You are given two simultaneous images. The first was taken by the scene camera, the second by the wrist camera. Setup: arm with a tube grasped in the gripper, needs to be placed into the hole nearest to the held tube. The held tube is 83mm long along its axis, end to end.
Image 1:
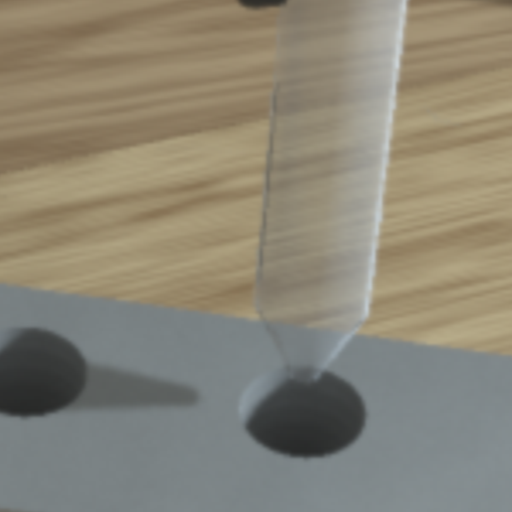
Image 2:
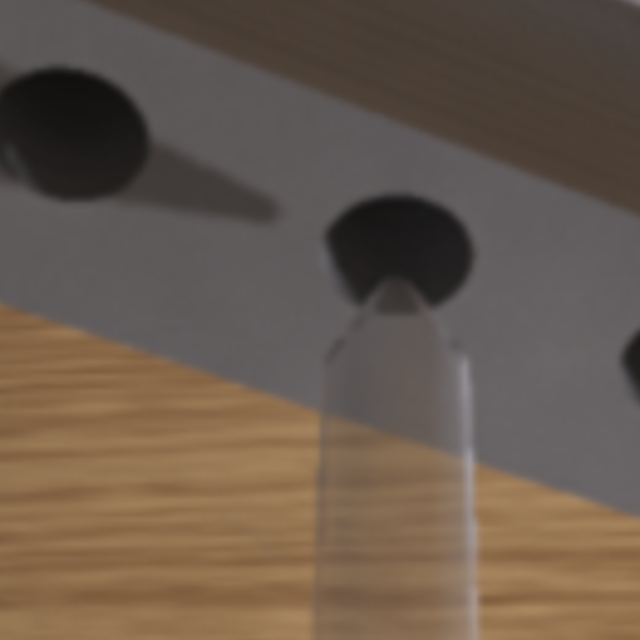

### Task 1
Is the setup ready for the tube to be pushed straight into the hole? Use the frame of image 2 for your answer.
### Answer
Yes. It's lined up and straight, so push it straight in.
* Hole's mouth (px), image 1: (302, 411)
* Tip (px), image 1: (304, 373)
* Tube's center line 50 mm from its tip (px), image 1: (338, 41)
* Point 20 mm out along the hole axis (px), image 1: (316, 288)
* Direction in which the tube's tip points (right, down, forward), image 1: [-0.03, 0.65, 0.76]
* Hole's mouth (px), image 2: (397, 256)
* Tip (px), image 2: (395, 290)
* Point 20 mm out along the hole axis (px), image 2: (397, 398)
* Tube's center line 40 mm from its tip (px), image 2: (395, 616)
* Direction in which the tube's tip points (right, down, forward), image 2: [0.00, -0.72, 0.70]
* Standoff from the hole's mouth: 5.8 mm
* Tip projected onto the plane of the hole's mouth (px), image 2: (395, 251)
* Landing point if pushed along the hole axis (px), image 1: (300, 408)
